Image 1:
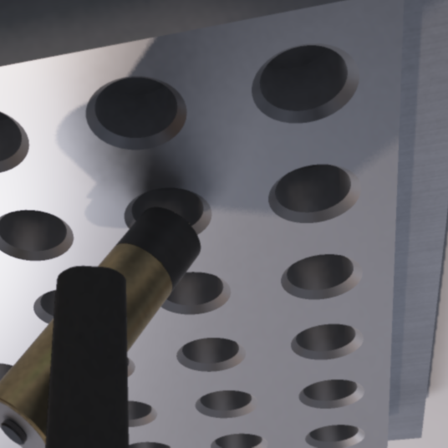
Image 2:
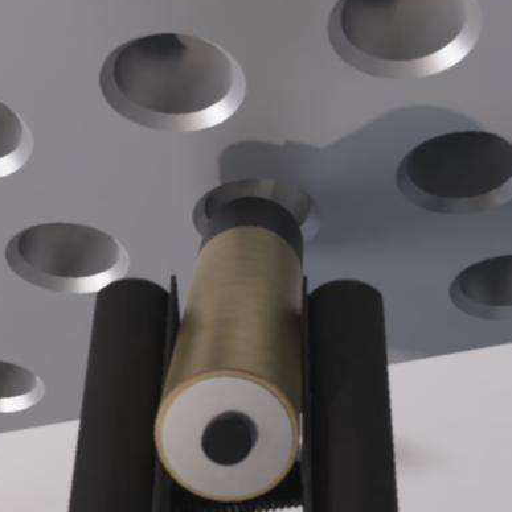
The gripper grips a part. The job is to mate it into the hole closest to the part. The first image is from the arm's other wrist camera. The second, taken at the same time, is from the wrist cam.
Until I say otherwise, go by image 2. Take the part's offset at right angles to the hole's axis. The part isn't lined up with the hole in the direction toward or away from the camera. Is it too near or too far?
Too far
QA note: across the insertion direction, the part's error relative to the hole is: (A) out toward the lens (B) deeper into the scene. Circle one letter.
B
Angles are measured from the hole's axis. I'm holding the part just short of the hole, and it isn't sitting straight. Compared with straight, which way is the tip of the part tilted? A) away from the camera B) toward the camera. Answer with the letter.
A
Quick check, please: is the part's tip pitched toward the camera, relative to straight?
No
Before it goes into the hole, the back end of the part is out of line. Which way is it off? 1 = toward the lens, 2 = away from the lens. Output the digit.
1
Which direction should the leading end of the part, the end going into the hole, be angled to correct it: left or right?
left
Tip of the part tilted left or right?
Right
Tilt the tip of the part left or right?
Left
